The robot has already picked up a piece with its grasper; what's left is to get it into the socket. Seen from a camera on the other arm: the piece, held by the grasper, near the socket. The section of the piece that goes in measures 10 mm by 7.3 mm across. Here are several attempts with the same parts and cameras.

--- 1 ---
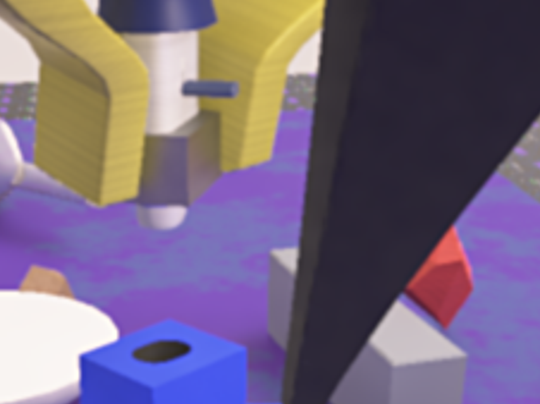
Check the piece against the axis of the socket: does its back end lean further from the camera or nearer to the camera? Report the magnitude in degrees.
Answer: 0 degrees

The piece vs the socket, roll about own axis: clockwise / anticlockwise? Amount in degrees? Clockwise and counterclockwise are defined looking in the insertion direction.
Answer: 29 degrees anticlockwise

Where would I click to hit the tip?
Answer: (161, 221)

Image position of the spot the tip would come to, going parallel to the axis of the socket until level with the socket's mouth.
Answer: (164, 346)

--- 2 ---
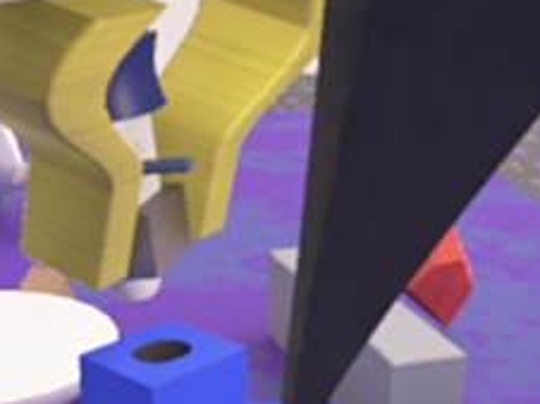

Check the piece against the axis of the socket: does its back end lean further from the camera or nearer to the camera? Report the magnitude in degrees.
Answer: 3 degrees further

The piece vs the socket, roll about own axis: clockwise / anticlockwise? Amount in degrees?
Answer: 29 degrees anticlockwise

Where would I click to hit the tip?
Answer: (138, 292)

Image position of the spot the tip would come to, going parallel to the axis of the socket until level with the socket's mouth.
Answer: (139, 337)

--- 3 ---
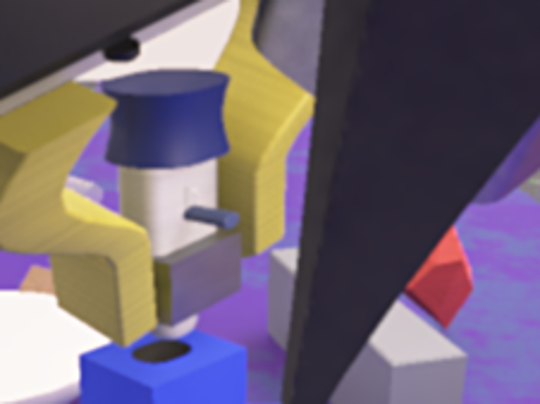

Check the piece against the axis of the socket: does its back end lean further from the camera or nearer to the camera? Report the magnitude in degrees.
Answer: 1 degree nearer

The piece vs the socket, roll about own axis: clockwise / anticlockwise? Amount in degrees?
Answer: 10 degrees anticlockwise

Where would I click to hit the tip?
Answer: (171, 329)

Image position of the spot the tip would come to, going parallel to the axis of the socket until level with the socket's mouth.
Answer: (171, 343)

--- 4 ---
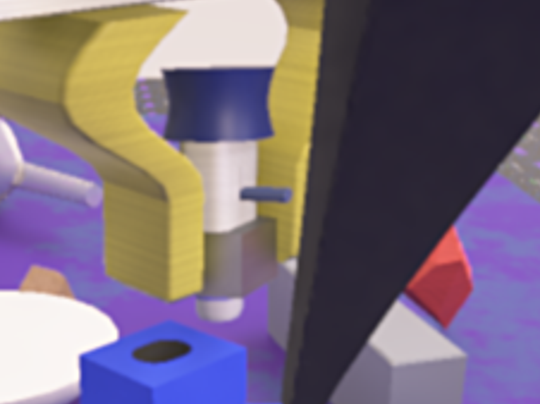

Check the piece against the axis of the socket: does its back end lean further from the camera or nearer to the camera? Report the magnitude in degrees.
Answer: 8 degrees further

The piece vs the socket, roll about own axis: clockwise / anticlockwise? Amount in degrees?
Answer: 23 degrees anticlockwise

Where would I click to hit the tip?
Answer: (219, 315)

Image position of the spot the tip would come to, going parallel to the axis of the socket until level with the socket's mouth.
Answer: (219, 331)

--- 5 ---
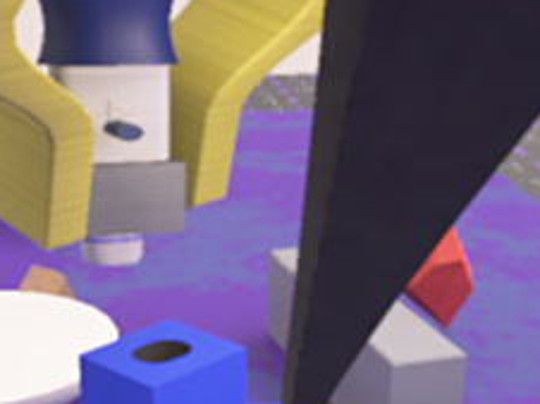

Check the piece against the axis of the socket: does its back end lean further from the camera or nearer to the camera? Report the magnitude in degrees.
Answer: 7 degrees further

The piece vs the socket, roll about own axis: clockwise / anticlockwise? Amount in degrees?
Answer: 26 degrees clockwise

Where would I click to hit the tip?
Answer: (112, 260)

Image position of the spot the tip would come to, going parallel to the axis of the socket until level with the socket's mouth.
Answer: (116, 355)

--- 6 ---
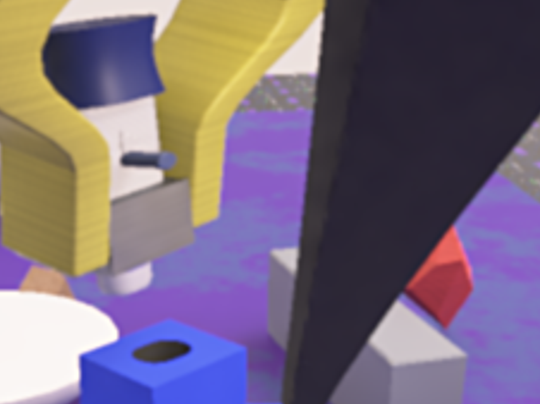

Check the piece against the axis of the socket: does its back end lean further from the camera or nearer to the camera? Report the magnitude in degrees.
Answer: 3 degrees further

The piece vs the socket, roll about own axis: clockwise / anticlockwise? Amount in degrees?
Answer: 7 degrees anticlockwise

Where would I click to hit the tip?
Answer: (125, 287)

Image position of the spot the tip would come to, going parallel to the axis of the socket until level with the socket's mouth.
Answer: (128, 351)

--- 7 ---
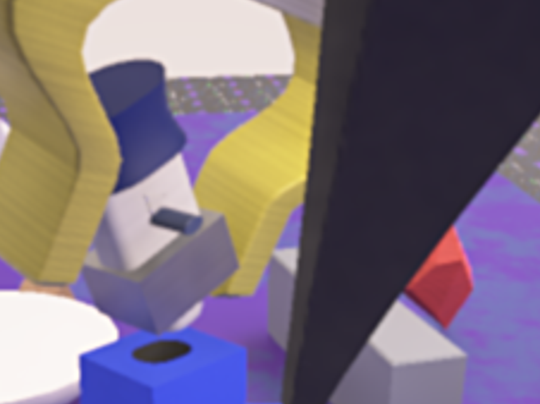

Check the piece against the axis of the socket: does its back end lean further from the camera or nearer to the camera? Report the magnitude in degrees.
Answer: 13 degrees nearer

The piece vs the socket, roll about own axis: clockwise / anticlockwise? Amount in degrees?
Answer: 1 degree clockwise

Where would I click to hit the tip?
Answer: (178, 317)

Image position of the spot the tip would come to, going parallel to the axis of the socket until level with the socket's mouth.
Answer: (178, 344)

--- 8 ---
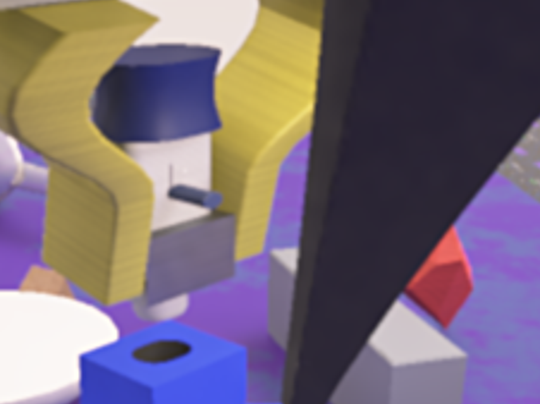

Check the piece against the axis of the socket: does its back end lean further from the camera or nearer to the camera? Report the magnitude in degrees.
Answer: 0 degrees

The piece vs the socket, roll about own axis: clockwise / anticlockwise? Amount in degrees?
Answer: 0 degrees

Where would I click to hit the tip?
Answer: (160, 312)

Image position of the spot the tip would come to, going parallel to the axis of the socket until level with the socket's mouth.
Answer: (161, 351)
